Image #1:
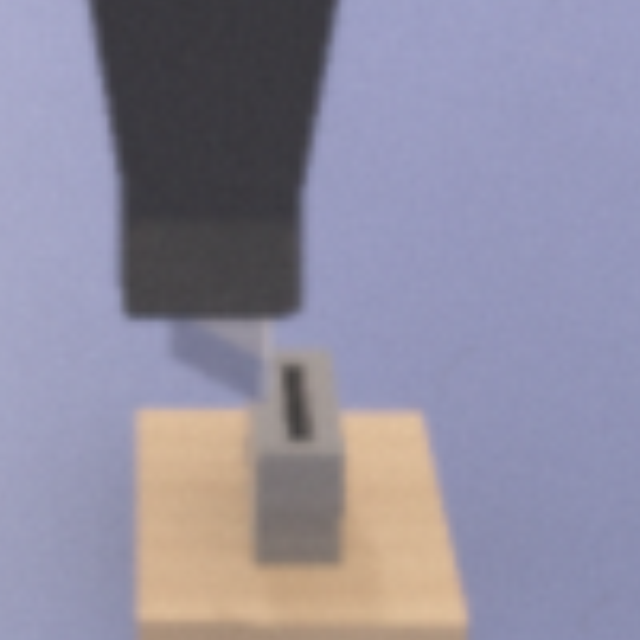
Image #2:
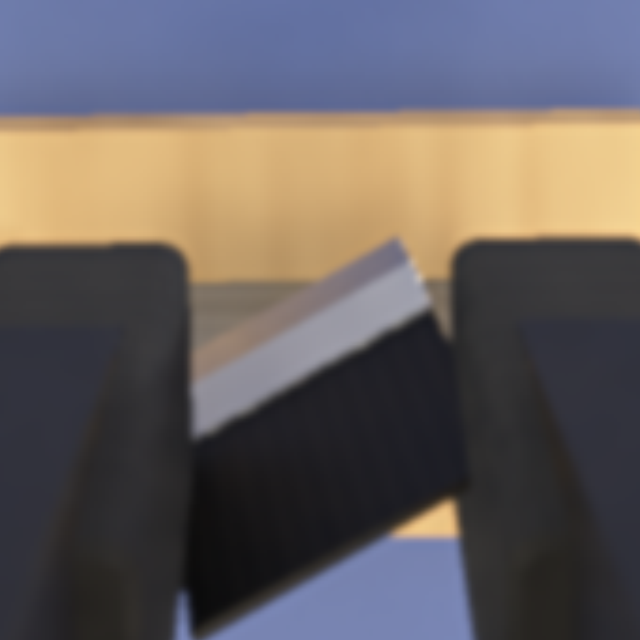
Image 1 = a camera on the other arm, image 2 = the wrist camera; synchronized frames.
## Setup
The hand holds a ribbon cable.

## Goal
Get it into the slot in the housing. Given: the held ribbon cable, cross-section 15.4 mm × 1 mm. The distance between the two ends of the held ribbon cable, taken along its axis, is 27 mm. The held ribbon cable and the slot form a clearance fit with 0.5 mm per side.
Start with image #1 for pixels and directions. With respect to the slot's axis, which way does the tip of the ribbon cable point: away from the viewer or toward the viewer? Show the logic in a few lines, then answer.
If it were straight, the ribbon cable would be seen about 66° from end-on
It's seen about 73° from end-on
Its tail end leans 73 - 66 = 7° away from the viewer, so its tip points toward the viewer
Final answer: toward
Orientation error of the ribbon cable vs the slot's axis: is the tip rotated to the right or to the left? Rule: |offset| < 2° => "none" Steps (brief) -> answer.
Tip at (217, 378)
10 mm back along its center line: (221, 262)
If it were straight, that would be at (221, 267)
The difference has a component of 0.2 px to the right
At about 12.13 px/mm, that's 0.2 / 12.13 = 0.0 mm
Its tail end leans asin(0.0 / 10) = 0° that way
Final answer: none
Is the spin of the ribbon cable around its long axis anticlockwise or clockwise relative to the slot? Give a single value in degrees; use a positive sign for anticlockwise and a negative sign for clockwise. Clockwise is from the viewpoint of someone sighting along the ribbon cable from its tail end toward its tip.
28
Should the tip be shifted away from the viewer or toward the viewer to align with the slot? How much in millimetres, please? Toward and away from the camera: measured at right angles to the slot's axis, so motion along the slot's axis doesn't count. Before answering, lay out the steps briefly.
Image #1: tip at (217, 378), slot at (295, 400)
Image #2: tip at (279, 312), slot at (310, 407)
Let g be the gap along the axis, d the offset away from image #1's camera, and s the offset to the right in image #1
s ≈ -6.6 mm
In image #1 it looks 1.5 mm out along the axis: 0.91 g + 0.41 d + 0.01 s = 1.5
In image #2 it looks -1.7 mm across the axis (right is positive): 1.0 d - 0.04 s = -1.7
Solving: g = 2.6 mm, d = -2.0 mm
Final answer: 2.0 mm away
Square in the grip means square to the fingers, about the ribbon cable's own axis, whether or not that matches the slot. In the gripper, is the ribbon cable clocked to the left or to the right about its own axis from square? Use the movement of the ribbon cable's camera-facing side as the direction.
right
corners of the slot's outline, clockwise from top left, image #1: (279, 361), (301, 362), (312, 441), (289, 440)
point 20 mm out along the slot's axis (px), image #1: (305, 176)
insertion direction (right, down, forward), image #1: [-0.01, 0.88, 0.47]
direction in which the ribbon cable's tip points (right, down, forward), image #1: [-0.02, 0.93, 0.36]
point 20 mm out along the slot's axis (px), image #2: (310, 580)
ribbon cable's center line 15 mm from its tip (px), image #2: (313, 429)
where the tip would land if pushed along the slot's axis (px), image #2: (280, 294)
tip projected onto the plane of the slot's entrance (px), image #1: (216, 407)
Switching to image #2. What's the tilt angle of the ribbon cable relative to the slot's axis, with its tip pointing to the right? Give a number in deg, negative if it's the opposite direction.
-7
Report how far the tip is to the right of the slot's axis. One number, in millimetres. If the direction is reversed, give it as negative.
-1.8
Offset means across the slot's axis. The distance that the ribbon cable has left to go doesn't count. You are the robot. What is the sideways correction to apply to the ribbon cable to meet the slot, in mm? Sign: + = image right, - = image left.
+1.8 mm
